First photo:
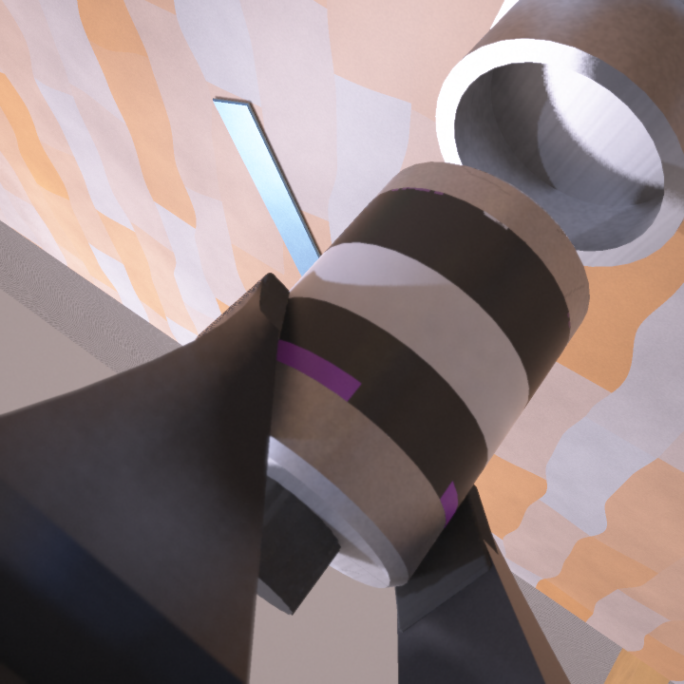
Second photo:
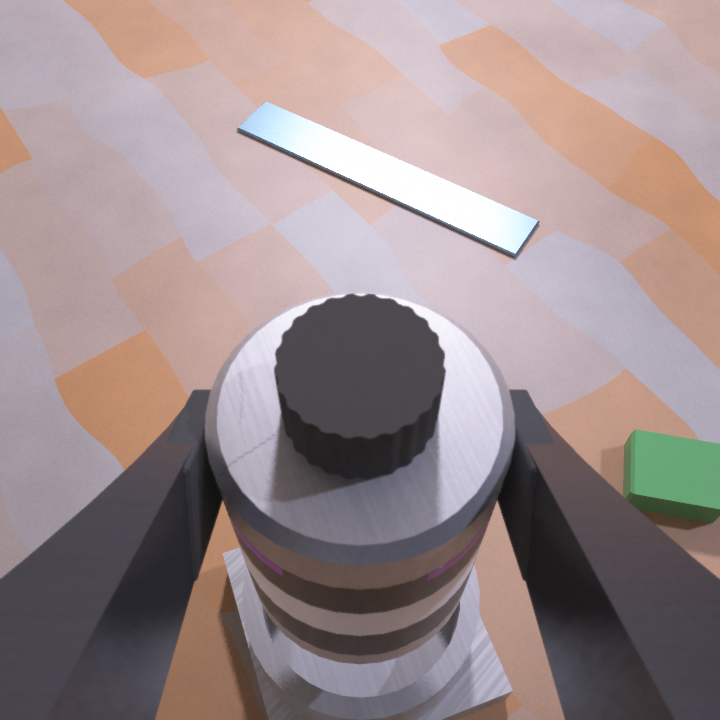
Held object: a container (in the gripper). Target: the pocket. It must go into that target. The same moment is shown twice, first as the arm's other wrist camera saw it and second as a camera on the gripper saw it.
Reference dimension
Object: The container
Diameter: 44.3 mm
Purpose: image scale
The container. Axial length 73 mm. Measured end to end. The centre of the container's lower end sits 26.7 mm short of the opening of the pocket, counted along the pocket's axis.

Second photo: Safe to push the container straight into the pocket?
Yes. It's lined up and straight, so guide it straight in.
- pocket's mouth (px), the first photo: (551, 164)
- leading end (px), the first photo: (484, 251)
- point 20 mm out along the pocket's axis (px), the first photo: (500, 228)
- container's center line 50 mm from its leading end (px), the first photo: (326, 452)
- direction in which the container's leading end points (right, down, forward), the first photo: [0.59, -0.70, 0.39]
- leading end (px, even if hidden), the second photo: (360, 553)
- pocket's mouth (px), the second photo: (361, 591)
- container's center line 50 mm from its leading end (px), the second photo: (359, 443)
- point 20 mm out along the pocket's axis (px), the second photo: (361, 563)
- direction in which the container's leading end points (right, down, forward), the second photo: [0.00, 0.54, 0.84]
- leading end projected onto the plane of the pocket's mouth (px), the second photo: (360, 592)
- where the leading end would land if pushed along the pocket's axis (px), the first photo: (552, 165)

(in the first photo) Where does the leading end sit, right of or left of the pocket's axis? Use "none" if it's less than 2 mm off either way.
none
